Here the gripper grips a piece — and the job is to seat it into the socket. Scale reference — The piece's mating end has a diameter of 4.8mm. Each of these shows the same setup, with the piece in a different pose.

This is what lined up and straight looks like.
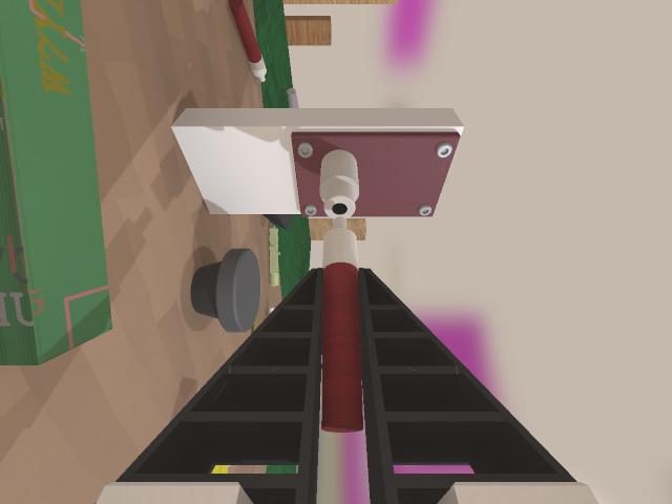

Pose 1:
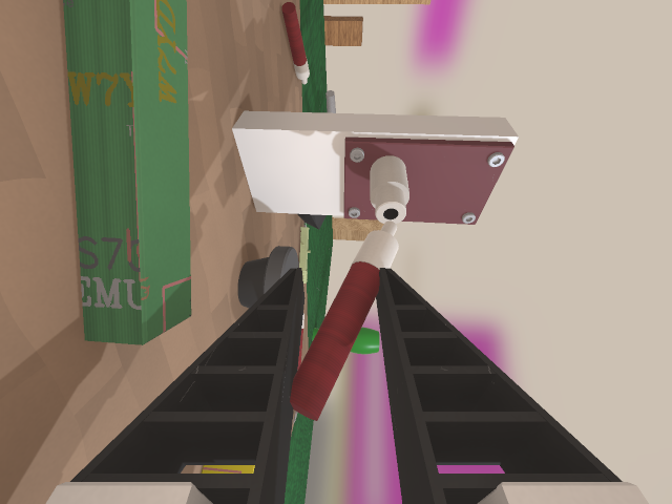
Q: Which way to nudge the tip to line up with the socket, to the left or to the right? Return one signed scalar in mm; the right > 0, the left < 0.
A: 0.3

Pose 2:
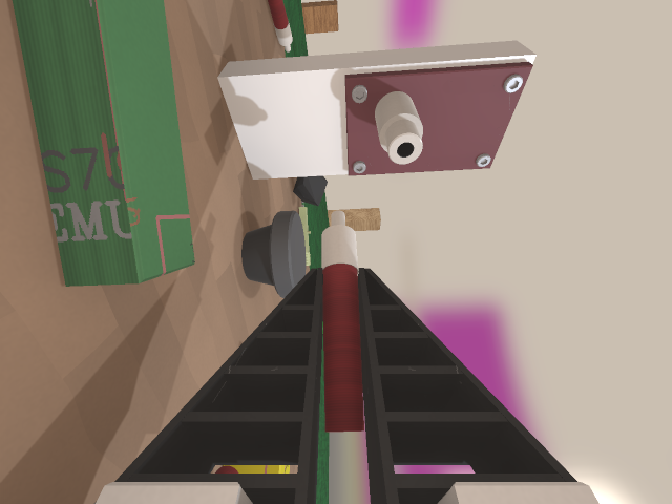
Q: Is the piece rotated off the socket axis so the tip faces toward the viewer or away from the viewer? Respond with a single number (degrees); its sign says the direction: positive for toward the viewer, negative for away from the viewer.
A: 6
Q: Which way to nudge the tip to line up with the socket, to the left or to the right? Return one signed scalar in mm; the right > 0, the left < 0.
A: 25.9

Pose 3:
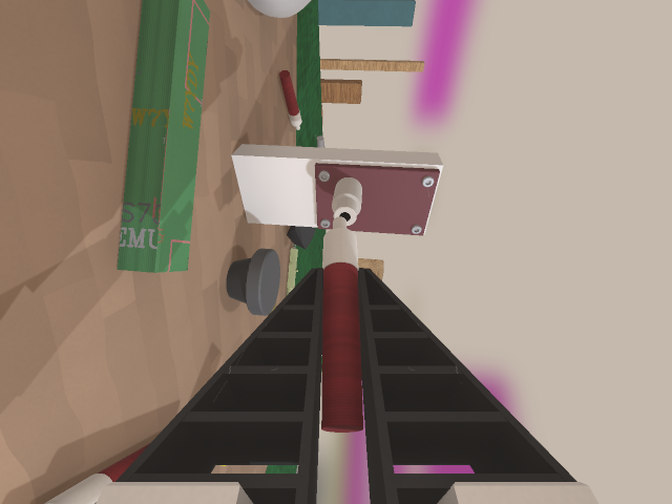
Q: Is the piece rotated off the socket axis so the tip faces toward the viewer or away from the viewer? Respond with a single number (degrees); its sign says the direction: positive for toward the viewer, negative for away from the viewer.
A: 8

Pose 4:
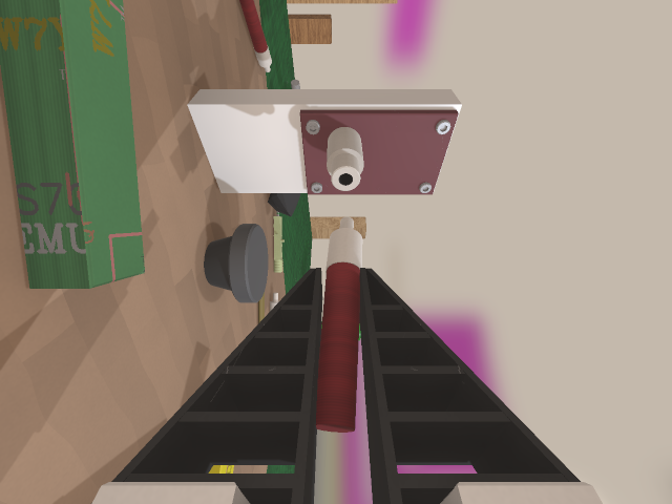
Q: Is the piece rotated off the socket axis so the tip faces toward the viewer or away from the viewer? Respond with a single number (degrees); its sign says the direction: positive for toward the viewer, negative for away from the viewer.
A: 0
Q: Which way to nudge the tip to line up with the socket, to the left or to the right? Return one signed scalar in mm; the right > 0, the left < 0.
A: 0.1

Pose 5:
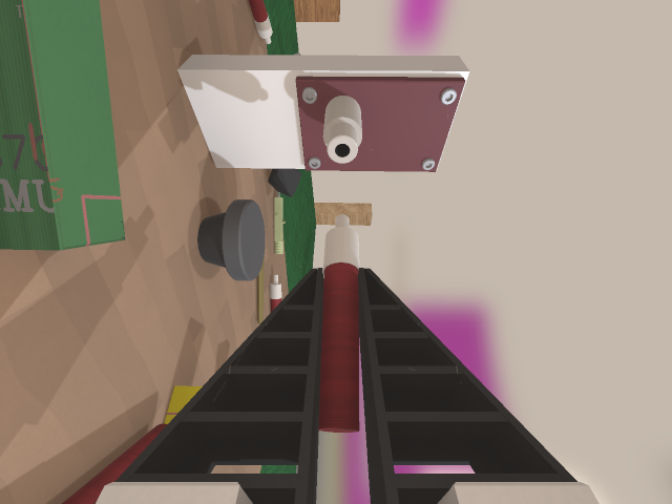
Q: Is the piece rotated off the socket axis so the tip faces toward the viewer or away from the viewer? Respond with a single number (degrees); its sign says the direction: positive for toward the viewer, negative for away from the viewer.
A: 0
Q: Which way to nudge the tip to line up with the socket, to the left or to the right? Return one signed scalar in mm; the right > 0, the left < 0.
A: -0.4

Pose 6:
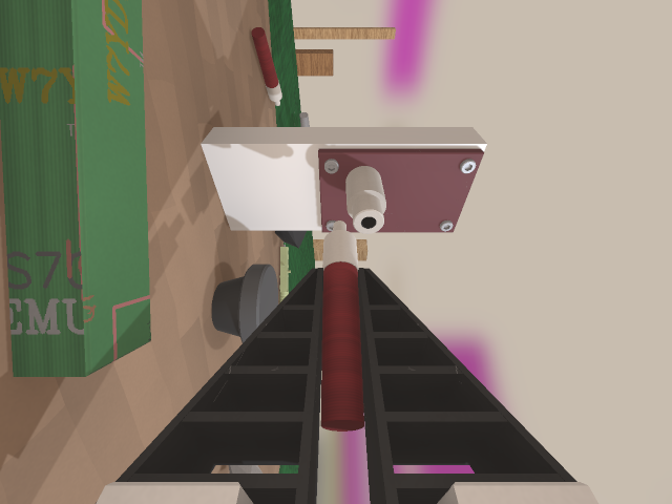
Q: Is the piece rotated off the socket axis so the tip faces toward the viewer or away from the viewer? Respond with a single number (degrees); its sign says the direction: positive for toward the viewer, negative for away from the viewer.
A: 0
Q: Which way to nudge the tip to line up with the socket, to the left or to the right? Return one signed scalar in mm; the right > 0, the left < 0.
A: 10.7

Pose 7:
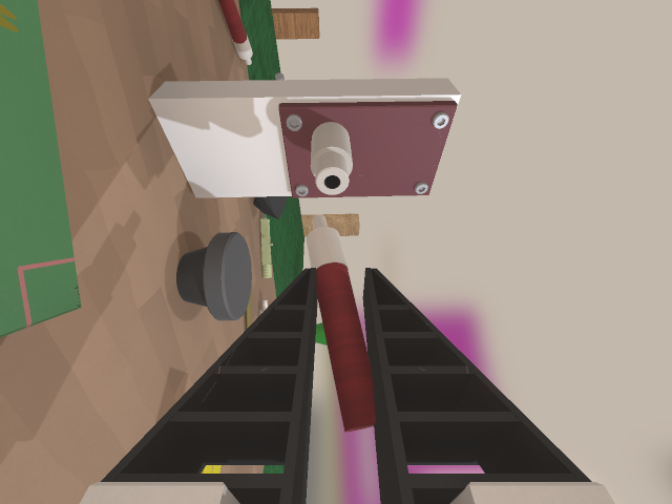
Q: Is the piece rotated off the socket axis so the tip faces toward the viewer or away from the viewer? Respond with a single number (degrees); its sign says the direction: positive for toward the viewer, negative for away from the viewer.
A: 3
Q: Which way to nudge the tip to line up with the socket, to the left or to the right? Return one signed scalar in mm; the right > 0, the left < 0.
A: 5.0
